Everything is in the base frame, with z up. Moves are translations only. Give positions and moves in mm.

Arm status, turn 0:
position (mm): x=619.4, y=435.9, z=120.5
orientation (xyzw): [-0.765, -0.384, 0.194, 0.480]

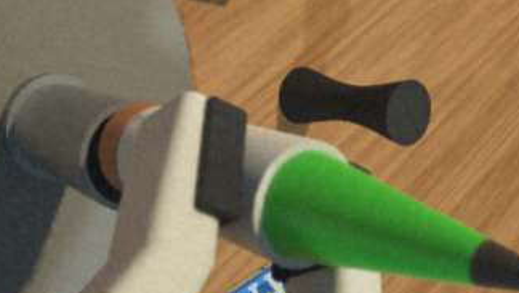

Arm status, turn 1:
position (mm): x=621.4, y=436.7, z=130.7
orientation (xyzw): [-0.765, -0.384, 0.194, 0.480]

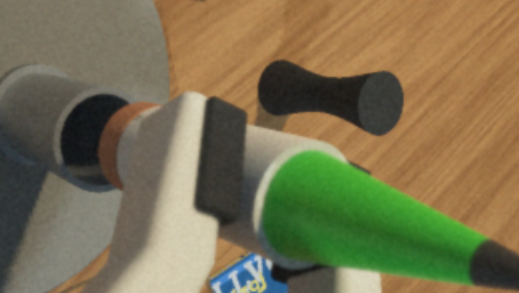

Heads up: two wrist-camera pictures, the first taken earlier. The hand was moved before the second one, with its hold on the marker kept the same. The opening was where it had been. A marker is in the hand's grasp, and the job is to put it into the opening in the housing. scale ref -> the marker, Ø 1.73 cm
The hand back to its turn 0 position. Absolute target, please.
x=619.4, y=435.9, z=120.5
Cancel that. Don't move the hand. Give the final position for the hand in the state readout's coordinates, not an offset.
x=621.4, y=436.7, z=130.7
